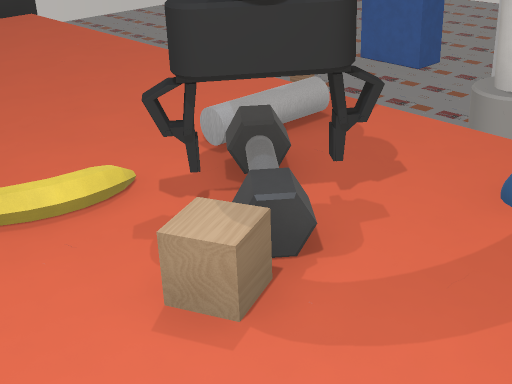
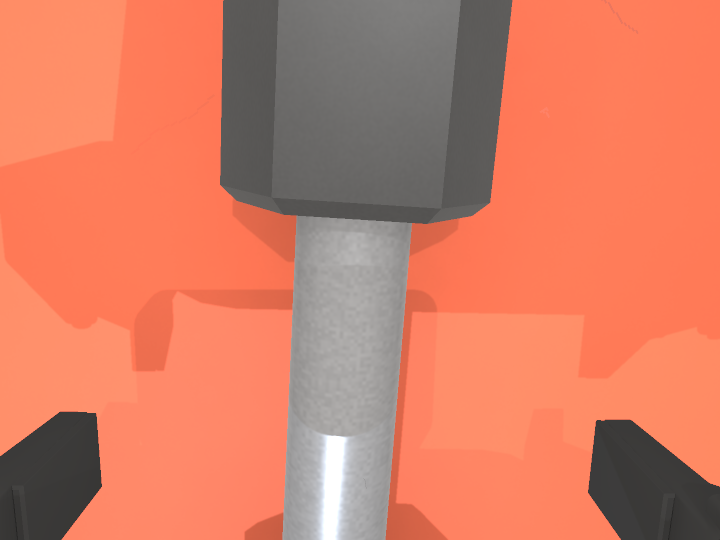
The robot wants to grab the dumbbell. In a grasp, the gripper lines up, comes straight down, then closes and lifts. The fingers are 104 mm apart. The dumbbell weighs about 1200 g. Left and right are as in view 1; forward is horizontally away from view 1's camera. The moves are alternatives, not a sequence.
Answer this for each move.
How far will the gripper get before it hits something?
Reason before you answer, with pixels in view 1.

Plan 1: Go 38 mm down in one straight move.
Path of the gripper's tip: (266, 162) to (267, 205)
Height above the table: 32 mm to -6 mm
After 32 mm, a finger hits the table at (200, 200).
Answer: About 32 mm

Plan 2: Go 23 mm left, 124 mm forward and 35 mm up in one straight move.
Path of the gripper's tip: (266, 162) to (238, 77)
Height above the table: 32 mm to 67 mm
Nothing is in the way.
Answer: All the way

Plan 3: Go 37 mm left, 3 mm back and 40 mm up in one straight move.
Path of the gripper's tip: (266, 162) to (215, 117)
Height above the table: 32 mm to 71 mm
Nothing is in the way.
Answer: All the way

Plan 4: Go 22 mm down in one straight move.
Path of the gripper's tip: (266, 162) to (266, 188)
Height above the table: 32 mm to 9 mm
Nothing is in the way.
Answer: All the way
